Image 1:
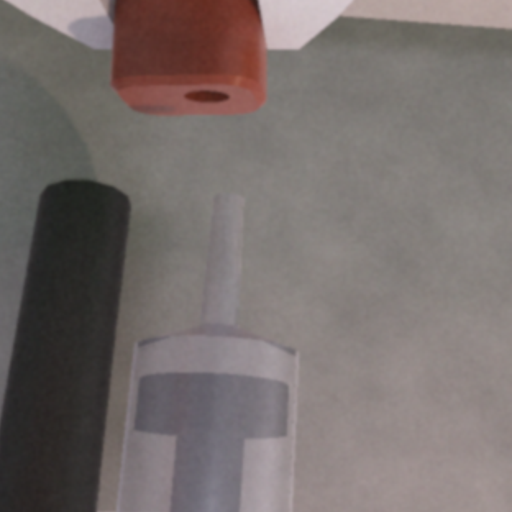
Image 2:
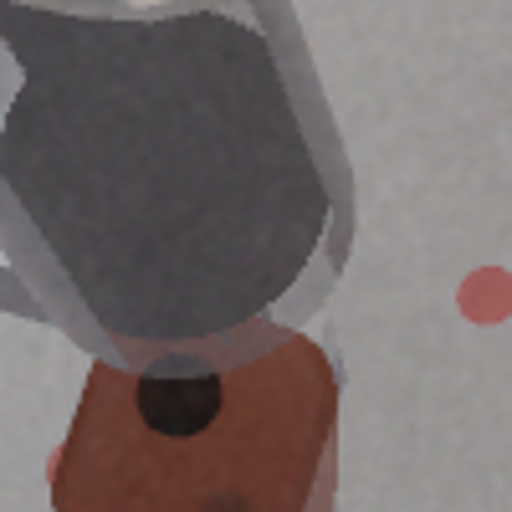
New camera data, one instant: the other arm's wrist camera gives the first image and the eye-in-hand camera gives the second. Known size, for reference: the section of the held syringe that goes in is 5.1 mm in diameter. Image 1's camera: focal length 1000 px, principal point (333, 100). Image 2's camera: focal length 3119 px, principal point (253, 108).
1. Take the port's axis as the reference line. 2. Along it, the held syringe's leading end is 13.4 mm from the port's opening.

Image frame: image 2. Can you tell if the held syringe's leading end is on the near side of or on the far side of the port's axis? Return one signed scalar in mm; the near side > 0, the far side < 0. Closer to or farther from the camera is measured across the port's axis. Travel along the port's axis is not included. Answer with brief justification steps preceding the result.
Image 2: tip at (241, 319), port at (179, 395)
Image 1: tip at (228, 197), port at (207, 96)
Let g be the gap along the axis, d the offset away from image 2's camera, and s the offset to the right in image 2
s ≈ 4.9 mm
In image 2 it looks 4.4 mm out along the axis: 0.29 g + 0.96 d - 0.04 s = 4.4
In image 1 it looks 13.8 mm out along the axis: 0.96 g - 0.15 d + 0.22 s = 13.8
Solving: g = 13.4 mm, d = 0.7 mm
Answer: -0.7
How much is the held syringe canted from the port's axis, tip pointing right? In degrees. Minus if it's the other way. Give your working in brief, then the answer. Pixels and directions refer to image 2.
Tip at (241, 319)
30 mm back along its center line: (158, 159)
If it were straight, that would be at (228, 163)
The difference has a component of 69.7 px left
At about 16.94 px/mm, that's 69.7 / 16.94 = 4.1 mm
Its tail end leans asin(4.1 / 30) = 8° that way, so its tip points right
Answer: 8
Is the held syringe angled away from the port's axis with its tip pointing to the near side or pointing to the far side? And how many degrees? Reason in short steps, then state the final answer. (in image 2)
Tip at (241, 319)
30 mm back along its center line: (158, 159)
If it were straight, that would be at (228, 163)
The difference has a component of 13.8 px to the far side
At about 15.83 px/mm, that's 13.8 / 15.83 = 0.9 mm
Its tail end leans asin(0.9 / 30) = 2° that way, so its tip points to the near side
Answer: Near side, 2 deg
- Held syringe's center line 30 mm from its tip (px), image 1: (211, 425)
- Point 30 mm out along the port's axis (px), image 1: (200, 319)
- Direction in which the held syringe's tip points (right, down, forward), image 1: [0.03, -0.92, 0.39]
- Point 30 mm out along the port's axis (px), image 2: (158, 259)
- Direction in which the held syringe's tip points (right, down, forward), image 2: [0.16, 0.38, 0.91]
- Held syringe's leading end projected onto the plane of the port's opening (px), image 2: (245, 376)
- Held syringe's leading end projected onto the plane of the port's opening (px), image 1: (231, 104)
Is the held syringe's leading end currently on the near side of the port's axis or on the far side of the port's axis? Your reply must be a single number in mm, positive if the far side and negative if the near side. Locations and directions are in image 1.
3.6
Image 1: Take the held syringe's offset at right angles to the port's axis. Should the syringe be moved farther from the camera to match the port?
No
